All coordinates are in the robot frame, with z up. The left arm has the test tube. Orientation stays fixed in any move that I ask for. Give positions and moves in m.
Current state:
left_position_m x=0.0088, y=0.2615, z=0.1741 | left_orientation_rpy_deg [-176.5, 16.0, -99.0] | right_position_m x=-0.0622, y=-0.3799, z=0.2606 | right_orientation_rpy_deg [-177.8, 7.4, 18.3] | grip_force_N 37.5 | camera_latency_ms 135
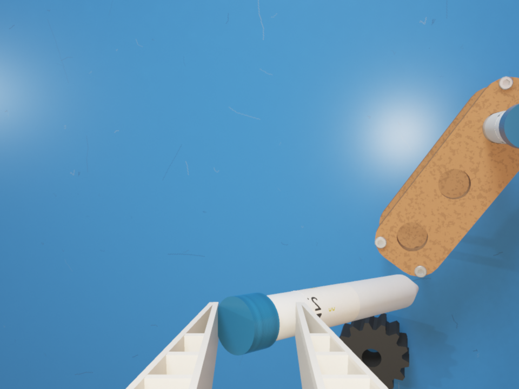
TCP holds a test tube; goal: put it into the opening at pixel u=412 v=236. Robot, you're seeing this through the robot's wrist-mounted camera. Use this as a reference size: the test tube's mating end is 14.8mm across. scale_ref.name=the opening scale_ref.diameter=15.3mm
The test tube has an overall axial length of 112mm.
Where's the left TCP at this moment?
x=0.0088, y=0.2615, z=0.1741

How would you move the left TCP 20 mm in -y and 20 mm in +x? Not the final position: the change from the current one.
x=0.0200, y=-0.0200, z=0.0000
